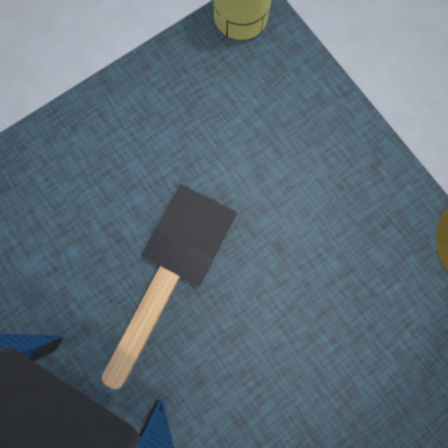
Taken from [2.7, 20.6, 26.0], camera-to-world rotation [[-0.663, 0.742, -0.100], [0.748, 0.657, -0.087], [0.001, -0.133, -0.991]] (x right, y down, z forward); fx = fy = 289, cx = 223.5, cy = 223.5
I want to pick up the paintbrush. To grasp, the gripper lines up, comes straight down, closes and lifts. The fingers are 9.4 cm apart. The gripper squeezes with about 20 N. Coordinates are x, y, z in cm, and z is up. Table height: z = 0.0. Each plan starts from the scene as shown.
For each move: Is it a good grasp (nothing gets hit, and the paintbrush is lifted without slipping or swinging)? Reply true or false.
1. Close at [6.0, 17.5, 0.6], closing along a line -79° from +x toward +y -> true
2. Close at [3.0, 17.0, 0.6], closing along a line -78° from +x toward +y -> true
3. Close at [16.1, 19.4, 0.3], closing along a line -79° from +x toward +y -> true
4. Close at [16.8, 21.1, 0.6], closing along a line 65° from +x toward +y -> false
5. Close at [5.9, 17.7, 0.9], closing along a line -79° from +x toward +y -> true
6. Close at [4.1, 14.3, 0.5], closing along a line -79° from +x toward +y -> false
